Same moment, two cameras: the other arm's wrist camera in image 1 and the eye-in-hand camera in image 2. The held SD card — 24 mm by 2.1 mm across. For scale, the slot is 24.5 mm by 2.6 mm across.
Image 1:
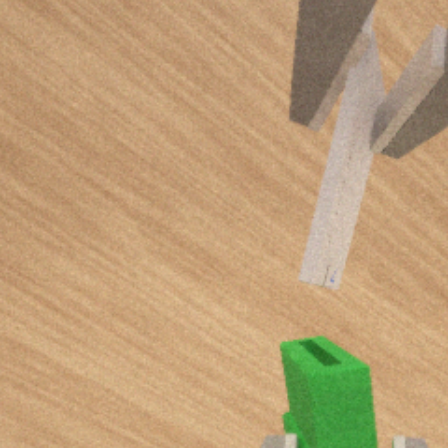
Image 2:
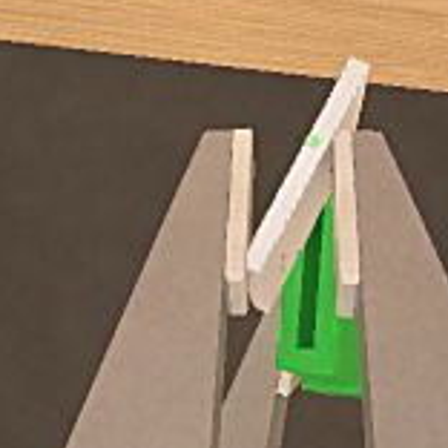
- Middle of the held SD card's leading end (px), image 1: (320, 286)
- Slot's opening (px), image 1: (317, 351)
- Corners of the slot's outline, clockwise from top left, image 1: (297, 341), (311, 339), (342, 363), (324, 366)
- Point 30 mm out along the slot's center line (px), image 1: (290, 148)
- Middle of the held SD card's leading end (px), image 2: (303, 229)
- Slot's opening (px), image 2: (311, 260)
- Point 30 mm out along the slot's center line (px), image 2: (217, 205)
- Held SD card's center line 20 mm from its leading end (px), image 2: (305, 191)
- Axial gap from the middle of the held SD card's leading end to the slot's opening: 0.0099 m
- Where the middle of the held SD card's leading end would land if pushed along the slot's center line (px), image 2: (328, 245)
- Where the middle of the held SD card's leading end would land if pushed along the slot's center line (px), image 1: (328, 346)
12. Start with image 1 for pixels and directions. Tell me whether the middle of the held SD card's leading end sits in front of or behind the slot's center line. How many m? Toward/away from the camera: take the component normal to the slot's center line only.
0.0026 m behind
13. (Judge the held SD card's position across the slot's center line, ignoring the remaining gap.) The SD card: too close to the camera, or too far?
Too far
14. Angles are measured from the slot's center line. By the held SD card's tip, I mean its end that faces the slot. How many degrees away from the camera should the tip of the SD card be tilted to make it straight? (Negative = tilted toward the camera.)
3°
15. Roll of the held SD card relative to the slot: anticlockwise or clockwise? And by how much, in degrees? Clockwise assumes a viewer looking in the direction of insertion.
22° clockwise
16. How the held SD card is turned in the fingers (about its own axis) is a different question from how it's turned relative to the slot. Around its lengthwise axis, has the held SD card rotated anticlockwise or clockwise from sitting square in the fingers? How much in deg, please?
27° clockwise
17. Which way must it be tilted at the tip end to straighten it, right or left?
right
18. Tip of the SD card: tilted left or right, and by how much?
Left by 22°
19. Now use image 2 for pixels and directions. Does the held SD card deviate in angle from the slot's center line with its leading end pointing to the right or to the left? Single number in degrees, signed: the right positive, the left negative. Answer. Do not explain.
-22
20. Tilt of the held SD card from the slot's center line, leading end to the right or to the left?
Left
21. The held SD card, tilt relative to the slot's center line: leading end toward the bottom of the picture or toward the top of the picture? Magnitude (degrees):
4° up
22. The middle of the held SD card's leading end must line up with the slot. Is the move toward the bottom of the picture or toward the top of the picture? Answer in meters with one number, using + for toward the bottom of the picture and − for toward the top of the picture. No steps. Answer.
+0.0019
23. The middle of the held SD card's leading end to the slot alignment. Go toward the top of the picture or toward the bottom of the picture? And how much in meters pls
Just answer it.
0.0019 m down
